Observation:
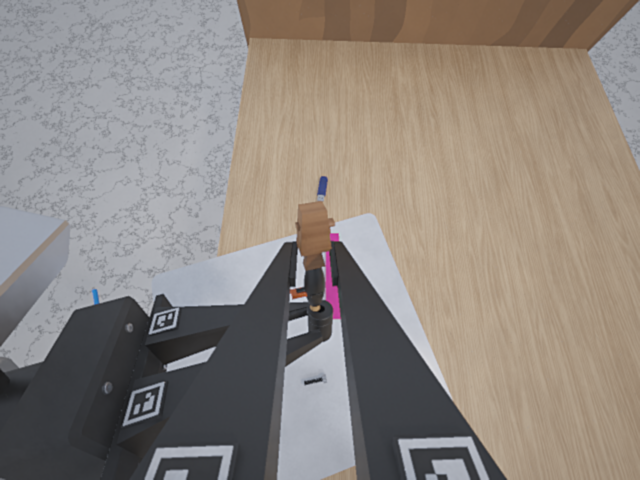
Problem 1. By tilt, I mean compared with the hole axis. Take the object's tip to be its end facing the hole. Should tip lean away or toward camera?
toward

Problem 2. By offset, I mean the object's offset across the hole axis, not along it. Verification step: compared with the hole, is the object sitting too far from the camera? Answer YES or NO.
NO

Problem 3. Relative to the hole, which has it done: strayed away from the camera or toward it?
toward

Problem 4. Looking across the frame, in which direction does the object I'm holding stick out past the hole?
To the left.

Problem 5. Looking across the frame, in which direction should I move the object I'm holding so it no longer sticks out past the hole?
To the right.

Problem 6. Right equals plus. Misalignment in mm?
-3 mm
